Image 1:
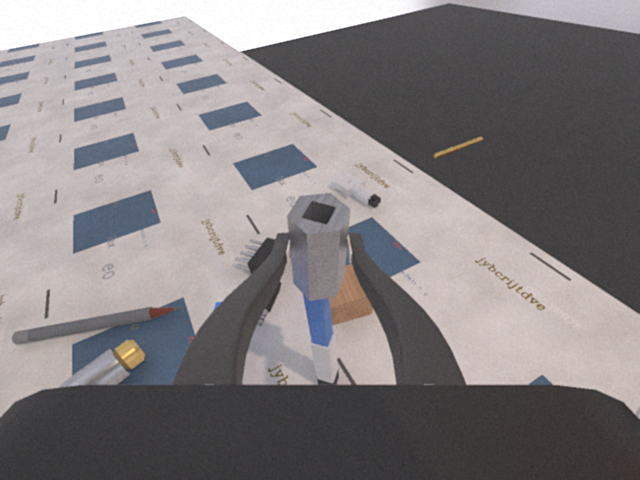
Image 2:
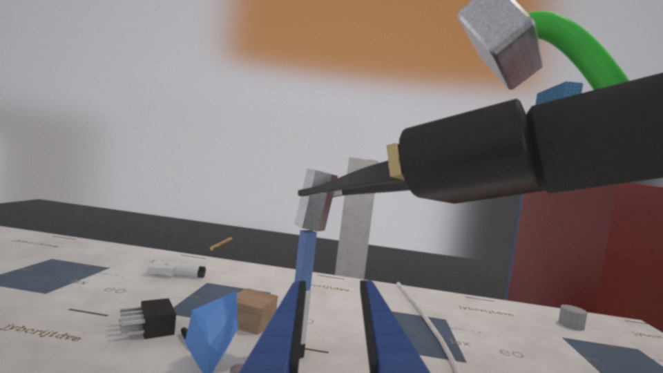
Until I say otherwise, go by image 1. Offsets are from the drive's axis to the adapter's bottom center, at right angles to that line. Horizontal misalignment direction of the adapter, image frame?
right

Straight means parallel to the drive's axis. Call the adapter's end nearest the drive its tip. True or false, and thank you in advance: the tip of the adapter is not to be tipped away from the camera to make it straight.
True

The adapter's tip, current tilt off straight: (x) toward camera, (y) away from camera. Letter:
y

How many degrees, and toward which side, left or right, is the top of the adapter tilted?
4 degrees, right

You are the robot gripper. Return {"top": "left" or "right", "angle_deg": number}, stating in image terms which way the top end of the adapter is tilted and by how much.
{"top": "right", "angle_deg": 4}

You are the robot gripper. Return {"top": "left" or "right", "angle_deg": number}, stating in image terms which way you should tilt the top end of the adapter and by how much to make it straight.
{"top": "left", "angle_deg": 4}
